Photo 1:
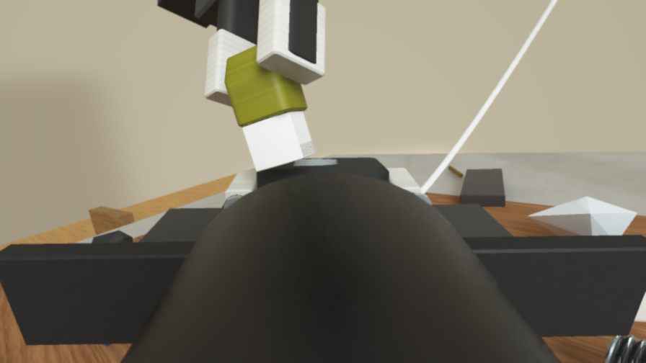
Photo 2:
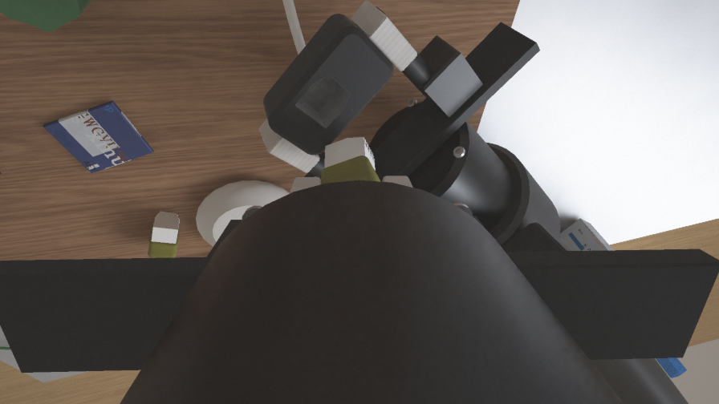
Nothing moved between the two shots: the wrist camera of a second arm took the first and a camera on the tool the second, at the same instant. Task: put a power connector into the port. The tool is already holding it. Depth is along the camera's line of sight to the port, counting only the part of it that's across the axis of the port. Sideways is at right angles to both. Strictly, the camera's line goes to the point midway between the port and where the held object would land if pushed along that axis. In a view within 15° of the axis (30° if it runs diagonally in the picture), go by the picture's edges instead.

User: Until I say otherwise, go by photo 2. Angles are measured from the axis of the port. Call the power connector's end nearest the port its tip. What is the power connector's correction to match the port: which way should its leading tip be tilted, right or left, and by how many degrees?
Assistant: Left, 17 degrees

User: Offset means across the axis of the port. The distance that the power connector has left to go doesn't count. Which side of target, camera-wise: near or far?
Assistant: Far.

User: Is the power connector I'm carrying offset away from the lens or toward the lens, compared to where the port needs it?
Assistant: It's offset away from the lens.

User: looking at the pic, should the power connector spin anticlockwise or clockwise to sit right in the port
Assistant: anticlockwise

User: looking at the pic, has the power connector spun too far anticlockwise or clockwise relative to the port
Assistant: clockwise
